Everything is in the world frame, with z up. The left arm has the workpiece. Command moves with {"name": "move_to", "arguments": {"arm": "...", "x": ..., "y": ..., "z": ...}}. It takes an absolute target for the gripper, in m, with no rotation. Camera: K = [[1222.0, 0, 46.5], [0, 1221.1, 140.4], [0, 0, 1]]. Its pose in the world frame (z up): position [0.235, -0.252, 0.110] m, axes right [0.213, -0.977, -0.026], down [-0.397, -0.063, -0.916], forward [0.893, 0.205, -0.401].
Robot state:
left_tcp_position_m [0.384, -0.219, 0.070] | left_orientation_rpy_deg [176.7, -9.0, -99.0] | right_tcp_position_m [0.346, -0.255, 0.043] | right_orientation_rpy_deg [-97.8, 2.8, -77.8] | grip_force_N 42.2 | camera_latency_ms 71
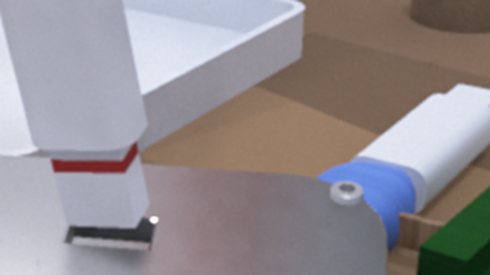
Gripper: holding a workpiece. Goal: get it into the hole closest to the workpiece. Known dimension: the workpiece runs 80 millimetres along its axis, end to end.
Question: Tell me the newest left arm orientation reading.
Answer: [176.7, -9.0, -99.0]
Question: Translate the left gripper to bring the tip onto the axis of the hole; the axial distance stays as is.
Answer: {"name": "move_to", "arguments": {"arm": "left", "x": 0.384, "y": -0.219, "z": 0.070}}
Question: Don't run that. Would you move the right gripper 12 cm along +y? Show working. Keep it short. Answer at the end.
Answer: Now at [0.346, -0.255, 0.043]
Move by [0.000, 0.120, 0.000]
x: 0.346 + 0.000 = 0.346
y: -0.255 + 0.120 = -0.135
z: 0.043 + 0.000 = 0.043
=> {"name": "move_to", "arguments": {"arm": "right", "x": 0.346, "y": -0.135, "z": 0.043}}
